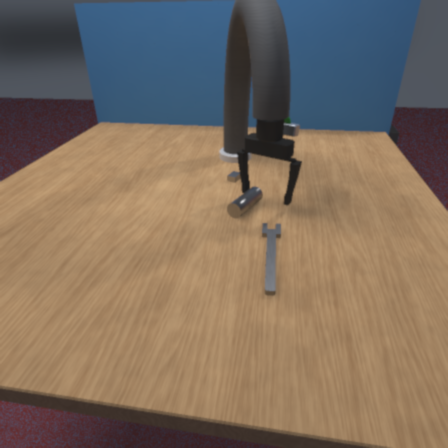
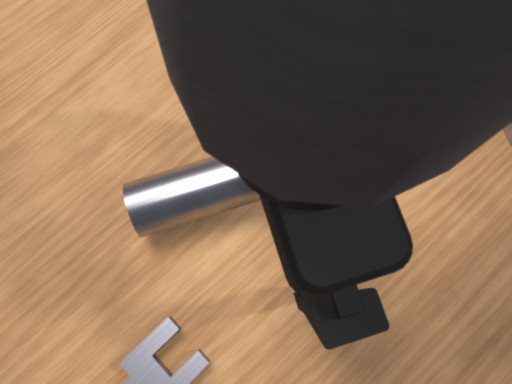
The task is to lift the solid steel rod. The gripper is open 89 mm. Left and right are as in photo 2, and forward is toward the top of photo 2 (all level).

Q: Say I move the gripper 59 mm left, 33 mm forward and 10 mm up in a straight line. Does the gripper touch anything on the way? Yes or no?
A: No
